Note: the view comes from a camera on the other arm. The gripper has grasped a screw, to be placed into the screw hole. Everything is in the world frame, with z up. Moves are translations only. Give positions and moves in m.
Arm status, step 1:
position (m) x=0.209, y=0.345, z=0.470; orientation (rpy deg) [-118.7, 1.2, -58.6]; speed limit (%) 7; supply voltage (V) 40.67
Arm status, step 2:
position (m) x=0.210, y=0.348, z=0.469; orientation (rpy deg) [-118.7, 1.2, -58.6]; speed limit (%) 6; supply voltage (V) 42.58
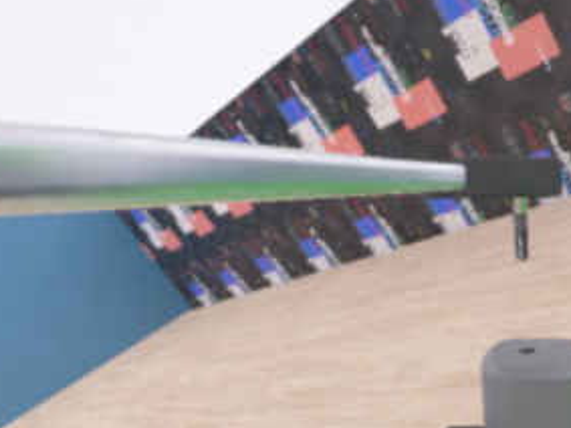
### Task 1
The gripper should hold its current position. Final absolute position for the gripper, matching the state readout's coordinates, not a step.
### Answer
x=0.210, y=0.348, z=0.469
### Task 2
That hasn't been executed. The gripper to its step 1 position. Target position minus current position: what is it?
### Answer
x=-0.001, y=-0.003, z=0.001
